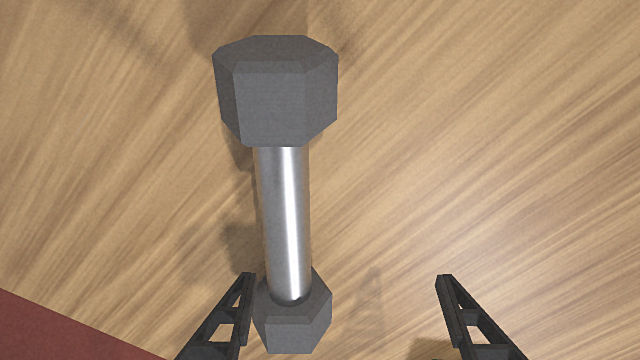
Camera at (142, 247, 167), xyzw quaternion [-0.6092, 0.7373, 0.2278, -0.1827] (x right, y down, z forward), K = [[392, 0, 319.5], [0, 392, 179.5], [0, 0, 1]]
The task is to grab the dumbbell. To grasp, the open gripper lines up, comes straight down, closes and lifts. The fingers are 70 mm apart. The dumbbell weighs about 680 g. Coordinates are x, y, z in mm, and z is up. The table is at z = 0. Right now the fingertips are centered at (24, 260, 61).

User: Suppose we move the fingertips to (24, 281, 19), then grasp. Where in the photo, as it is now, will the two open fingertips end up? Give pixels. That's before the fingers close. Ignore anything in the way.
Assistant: (228, 218) and (371, 219)

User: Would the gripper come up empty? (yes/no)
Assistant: no

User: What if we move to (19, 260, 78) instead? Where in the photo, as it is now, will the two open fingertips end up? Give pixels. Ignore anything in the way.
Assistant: (256, 323) and (449, 325)

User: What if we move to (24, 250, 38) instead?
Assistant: (286, 235) and (446, 236)
